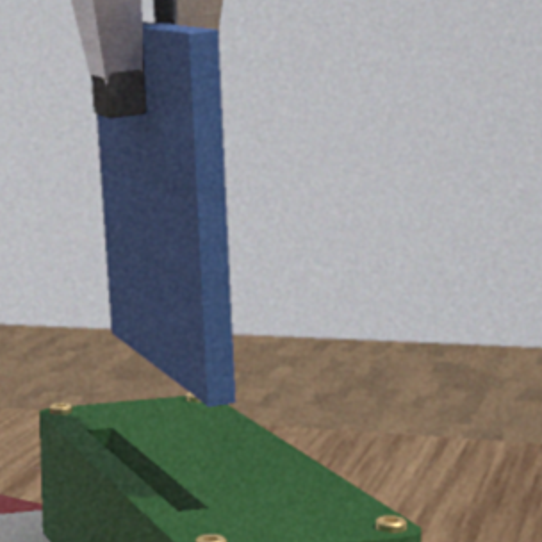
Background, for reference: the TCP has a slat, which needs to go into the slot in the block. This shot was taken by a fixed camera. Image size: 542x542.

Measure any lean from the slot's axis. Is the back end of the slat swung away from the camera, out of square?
No
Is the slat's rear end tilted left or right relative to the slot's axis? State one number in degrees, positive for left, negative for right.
3
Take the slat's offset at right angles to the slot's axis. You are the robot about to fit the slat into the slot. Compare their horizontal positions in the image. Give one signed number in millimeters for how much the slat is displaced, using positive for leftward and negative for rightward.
-5.9 mm
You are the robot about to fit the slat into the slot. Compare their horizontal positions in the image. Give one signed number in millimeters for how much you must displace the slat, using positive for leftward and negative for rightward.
+5.9 mm
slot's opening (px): [142, 465]
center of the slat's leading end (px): [168, 365]
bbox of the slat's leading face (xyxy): [111, 330, 235, 407]
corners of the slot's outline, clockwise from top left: [86, 430], [112, 427], [209, 508], [177, 511]
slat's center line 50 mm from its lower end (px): [154, 136]
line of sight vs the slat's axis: 74°
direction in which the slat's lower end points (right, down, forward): [0.10, 0.95, 0.28]
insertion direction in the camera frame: [0.05, 0.97, 0.24]
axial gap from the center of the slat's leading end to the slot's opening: 22.2 mm
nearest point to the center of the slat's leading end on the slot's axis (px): [140, 368]
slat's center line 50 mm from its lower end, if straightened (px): [165, 134]
